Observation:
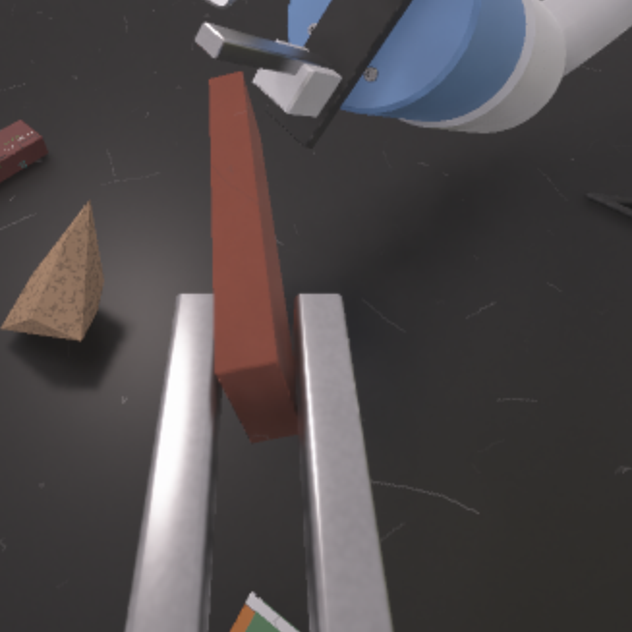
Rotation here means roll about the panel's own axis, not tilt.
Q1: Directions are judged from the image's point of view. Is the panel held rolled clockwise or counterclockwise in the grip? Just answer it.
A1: counterclockwise
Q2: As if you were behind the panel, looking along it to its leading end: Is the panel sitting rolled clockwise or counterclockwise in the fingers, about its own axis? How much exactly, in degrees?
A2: 13.1 deg counterclockwise
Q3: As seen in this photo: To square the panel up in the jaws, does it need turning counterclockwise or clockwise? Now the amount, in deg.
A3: 13.1 deg clockwise
